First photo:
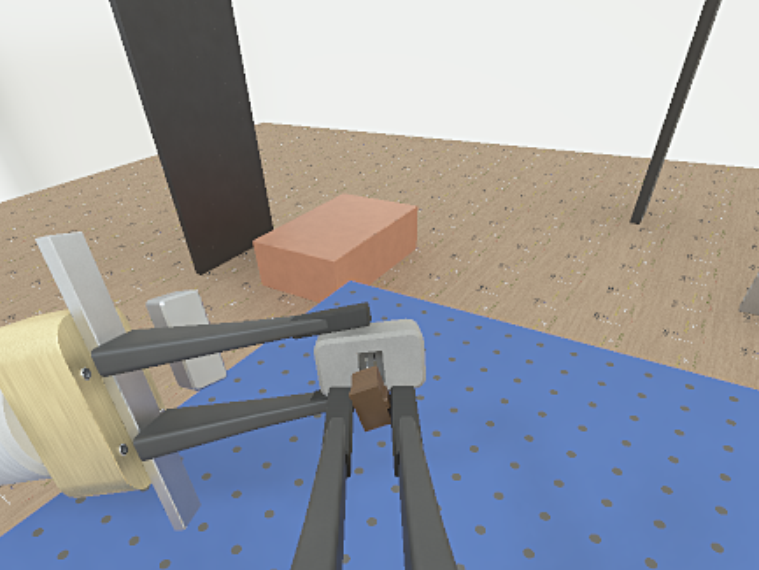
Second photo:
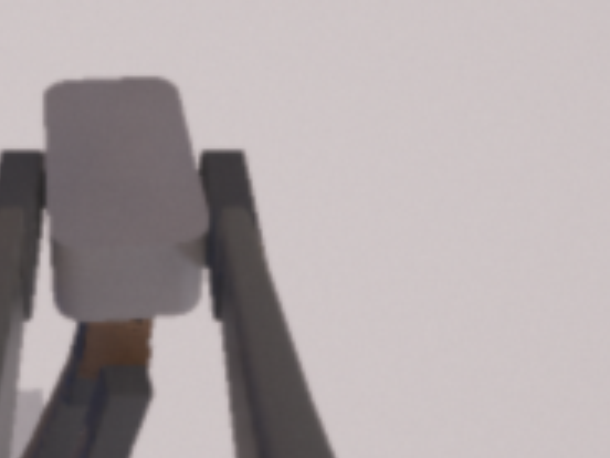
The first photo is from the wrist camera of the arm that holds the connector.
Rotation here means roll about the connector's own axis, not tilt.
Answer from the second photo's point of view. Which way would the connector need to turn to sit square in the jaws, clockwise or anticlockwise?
anticlockwise
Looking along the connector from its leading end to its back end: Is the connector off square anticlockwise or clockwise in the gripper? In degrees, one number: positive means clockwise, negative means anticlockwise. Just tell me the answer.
20
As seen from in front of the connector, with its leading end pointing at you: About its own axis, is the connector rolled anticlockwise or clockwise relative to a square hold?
clockwise
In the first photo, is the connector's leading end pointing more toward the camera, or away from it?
away
